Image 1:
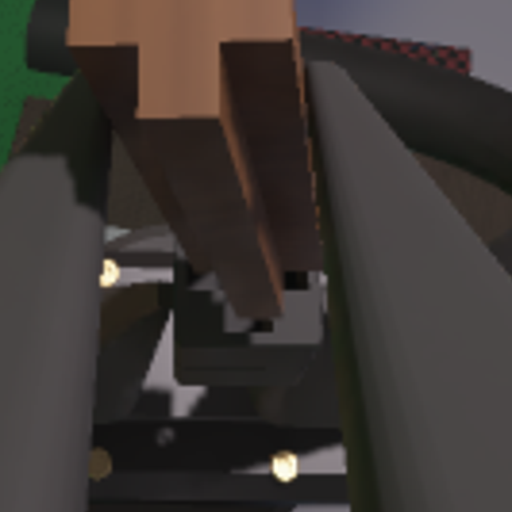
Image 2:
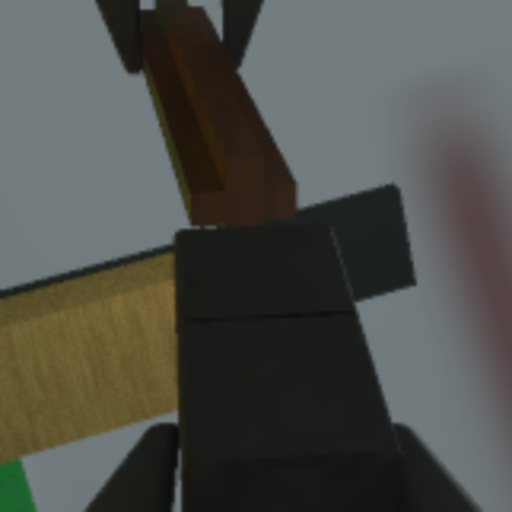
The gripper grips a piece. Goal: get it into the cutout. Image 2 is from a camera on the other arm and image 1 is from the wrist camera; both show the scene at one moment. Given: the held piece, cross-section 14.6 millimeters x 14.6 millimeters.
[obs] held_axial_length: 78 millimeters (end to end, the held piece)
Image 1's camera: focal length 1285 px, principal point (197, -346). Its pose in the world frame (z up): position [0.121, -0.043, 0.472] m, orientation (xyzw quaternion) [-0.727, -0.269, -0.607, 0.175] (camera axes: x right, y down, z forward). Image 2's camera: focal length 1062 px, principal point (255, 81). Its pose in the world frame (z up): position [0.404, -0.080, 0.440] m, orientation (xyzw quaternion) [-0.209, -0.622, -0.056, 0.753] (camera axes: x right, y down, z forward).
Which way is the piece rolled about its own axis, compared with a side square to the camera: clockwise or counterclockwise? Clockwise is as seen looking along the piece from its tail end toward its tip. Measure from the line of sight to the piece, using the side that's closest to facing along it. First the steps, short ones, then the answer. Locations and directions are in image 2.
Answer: Across its tip, its midline runs from (190, 211) to (297, 200)
Square to the camera, that would run from (194, 226) to (294, 184)
So it's rolled about 20° counterclockwise
=> Counterclockwise
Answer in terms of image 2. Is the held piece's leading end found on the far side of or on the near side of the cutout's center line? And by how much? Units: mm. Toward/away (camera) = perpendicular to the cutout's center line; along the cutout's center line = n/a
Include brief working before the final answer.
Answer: Tip at (244, 205), cutout at (253, 292)
Gap along the axis ≈ 18.5 mm
Pushed straight in, it lands at (256, 281)
Its miss has a component of 10.8 px to the near side
Scale that way ≈ 7.17 px/mm
Offset = 10.8 / 7.17 = 1.5 mm
=> Near side, 1.5 mm
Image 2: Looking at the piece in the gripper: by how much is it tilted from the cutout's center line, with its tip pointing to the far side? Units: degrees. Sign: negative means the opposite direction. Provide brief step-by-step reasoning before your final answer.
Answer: Tip at (244, 205)
50 mm back along its center line: (188, 70)
If it were straight, that would be at (222, 70)
The difference has a component of 5.6 px to the near side
At about 5.24 px/mm, that's 5.6 / 5.24 = 1.1 mm
Its tail end leans asin(1.1 / 50) = 1° that way, so its tip points to the far side
=> 1
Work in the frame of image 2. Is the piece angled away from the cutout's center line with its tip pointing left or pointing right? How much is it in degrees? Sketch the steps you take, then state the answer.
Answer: Tip at (244, 205)
50 mm back along its center line: (188, 70)
If it were straight, that would be at (222, 70)
The difference has a component of 33.3 px left
At about 5.64 px/mm, that's 33.3 / 5.64 = 5.9 mm
Its tail end leans asin(5.9 / 50) = 7° that way, so its tip points right
=> Right, 7°
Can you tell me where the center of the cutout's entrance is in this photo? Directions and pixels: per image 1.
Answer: (247, 265)
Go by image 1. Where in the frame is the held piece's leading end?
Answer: (259, 247)
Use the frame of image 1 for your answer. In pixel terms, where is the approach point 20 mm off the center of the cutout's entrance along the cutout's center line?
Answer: (255, 230)
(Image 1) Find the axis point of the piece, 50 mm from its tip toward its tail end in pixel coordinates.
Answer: (218, 124)
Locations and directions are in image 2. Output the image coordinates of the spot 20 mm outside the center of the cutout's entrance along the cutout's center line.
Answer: (240, 210)
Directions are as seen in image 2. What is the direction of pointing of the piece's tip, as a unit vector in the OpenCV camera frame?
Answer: [0.21, 0.37, -0.90]
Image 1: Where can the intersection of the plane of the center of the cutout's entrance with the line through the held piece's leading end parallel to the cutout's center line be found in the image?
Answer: (251, 278)
